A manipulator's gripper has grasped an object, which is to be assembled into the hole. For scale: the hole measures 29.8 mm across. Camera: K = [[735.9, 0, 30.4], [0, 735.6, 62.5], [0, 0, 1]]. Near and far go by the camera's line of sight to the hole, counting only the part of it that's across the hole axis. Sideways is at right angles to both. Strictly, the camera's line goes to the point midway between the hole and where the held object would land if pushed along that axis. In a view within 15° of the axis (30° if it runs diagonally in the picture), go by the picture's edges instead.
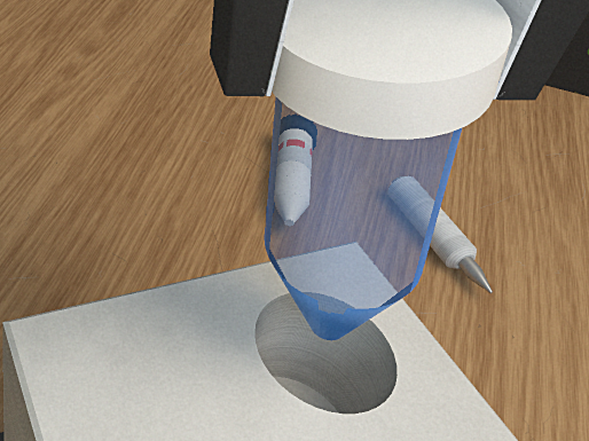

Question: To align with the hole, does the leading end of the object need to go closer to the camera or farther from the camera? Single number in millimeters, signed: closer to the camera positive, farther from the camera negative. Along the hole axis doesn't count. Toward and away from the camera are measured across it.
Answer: 0.5

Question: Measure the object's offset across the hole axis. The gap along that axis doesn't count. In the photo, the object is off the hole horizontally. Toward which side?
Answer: The left side

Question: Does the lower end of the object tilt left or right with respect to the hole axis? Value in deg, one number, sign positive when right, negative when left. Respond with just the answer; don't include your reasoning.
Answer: 7

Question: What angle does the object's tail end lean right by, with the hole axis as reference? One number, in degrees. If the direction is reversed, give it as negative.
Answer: -7
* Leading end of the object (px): (327, 325)
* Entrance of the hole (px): (324, 348)
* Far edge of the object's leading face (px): (332, 313)
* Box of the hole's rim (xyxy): [255, 292, 397, 413]
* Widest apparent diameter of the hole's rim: 154 px
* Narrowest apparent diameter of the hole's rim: 106 px
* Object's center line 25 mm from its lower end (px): (340, 249)
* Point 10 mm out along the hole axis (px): (336, 320)
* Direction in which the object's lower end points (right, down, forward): [0.13, 0.81, 0.58]
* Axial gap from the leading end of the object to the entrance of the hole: 6.6 mm
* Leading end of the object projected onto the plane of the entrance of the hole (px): (319, 343)
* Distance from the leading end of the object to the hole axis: 1.3 mm
